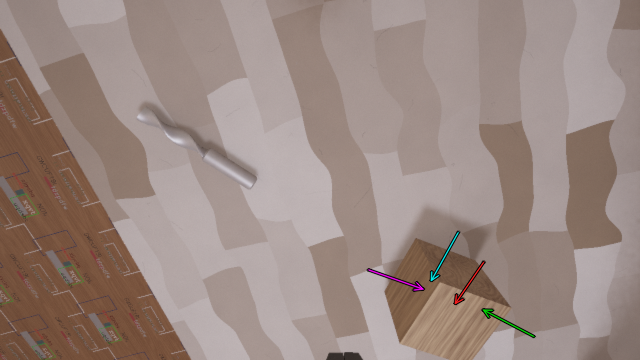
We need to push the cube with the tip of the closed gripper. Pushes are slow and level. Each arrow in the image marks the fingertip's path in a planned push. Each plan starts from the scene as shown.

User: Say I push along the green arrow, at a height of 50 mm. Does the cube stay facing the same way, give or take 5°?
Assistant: No

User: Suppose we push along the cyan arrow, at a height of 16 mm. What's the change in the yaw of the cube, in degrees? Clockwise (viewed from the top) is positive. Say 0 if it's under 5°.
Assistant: -22
